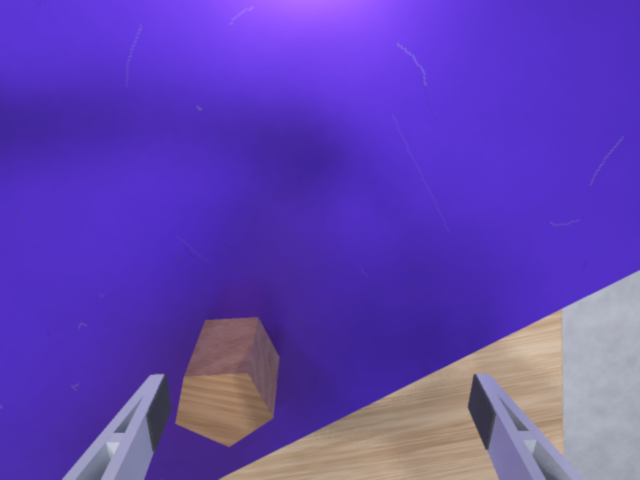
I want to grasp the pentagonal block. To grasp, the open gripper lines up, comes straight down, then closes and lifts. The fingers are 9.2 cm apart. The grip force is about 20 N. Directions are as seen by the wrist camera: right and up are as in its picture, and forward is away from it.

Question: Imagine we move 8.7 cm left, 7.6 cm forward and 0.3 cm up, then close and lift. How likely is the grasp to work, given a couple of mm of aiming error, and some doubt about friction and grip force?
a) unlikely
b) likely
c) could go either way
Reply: a

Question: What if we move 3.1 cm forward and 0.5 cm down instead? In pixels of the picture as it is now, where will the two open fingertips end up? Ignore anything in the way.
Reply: (196, 379) and (443, 378)

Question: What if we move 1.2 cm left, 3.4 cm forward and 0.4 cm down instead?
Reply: (167, 371) and (410, 371)

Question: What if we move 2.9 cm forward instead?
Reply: (195, 365) and (444, 365)
